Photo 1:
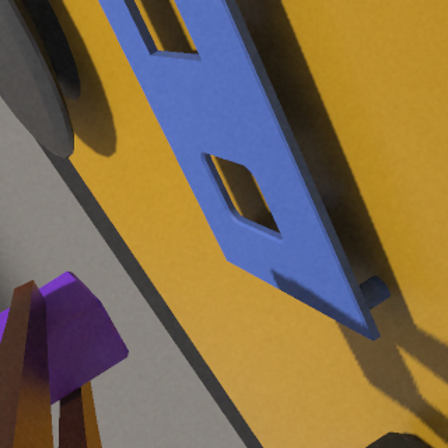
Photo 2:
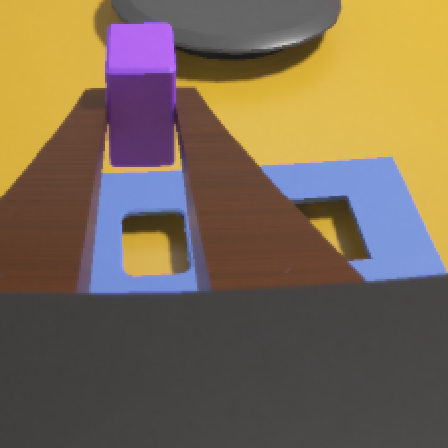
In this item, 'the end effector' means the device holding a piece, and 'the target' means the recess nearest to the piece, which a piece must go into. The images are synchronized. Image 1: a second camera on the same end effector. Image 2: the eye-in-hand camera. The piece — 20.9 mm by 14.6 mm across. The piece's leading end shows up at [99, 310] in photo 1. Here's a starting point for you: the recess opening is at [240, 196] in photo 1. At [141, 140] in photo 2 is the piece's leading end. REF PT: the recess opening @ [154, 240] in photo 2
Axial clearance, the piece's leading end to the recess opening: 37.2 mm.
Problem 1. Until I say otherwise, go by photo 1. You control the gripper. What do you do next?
Twist the piece 2° anticlockwise, as seen from its tail end. Shift the piece 0.004 m toward the top of the picture and 0.001 m away from the viewer. Then slide it straight in.
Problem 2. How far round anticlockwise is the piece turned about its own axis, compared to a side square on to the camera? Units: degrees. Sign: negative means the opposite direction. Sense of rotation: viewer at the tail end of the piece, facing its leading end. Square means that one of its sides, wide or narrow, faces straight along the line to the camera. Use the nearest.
-27
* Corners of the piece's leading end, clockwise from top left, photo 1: [71, 271], [100, 301], [129, 352], [98, 319]
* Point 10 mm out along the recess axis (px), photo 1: [199, 222]
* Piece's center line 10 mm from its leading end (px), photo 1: [58, 336]
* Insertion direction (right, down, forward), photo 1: [0.84, -0.54, 0.02]
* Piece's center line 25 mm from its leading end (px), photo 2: [139, 49]
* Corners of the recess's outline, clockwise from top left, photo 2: [121, 211], [182, 209], [191, 271], [124, 274]
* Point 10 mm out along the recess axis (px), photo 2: [154, 214]
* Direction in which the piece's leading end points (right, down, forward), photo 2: [0.01, 0.86, 0.51]
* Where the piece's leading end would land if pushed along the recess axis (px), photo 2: [143, 248]
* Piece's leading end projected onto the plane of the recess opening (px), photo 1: [252, 212]
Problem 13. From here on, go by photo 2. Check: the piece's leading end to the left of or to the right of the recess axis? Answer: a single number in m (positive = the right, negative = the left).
-0.003
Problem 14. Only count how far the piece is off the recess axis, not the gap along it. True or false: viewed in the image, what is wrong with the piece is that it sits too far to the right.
False
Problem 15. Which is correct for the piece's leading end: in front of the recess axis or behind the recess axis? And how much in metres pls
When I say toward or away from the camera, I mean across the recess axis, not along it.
In front, 0.003 m
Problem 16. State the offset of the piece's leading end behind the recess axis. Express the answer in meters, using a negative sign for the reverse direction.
-0.003
